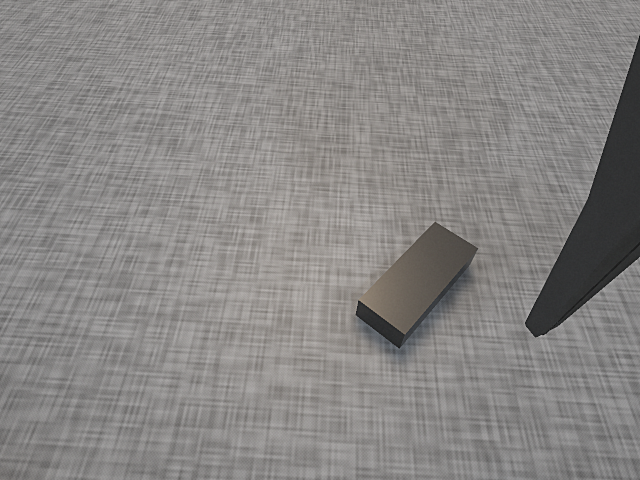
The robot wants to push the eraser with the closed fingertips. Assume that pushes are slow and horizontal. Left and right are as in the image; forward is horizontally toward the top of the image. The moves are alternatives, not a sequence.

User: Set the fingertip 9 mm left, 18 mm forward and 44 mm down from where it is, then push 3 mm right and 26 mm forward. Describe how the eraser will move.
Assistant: It slides, and turns counterclockwise by about 10° (seen from above).

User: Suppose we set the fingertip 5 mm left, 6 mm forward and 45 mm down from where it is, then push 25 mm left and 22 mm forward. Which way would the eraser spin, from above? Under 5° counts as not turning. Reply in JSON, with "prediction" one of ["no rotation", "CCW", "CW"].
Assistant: {"prediction": "CW"}

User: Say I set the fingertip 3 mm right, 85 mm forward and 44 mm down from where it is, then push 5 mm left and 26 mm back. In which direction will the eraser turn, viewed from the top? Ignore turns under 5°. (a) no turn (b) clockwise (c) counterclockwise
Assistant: b

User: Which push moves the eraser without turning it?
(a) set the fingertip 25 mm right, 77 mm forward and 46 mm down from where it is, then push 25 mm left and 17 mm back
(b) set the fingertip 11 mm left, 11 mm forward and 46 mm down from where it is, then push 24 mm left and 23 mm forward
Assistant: (a)

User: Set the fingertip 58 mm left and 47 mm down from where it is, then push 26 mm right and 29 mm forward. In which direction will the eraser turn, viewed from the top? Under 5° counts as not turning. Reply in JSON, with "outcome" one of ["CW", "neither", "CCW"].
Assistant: {"outcome": "neither"}

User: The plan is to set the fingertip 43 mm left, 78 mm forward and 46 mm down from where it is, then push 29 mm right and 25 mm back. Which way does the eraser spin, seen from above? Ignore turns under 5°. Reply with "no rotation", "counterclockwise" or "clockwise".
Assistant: clockwise

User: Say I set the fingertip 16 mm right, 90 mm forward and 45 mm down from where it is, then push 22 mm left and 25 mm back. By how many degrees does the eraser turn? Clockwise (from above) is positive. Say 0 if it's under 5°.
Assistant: 0

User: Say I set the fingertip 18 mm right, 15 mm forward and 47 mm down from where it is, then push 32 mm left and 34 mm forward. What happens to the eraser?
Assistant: It slides, and turns counterclockwise by about 15° (seen from above).

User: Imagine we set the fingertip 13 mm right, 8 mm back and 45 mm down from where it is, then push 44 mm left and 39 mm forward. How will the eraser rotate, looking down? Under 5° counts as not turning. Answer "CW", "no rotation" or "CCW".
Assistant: CW

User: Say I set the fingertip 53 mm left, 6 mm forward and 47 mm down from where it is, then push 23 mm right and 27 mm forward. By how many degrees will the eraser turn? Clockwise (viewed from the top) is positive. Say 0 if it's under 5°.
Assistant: 0
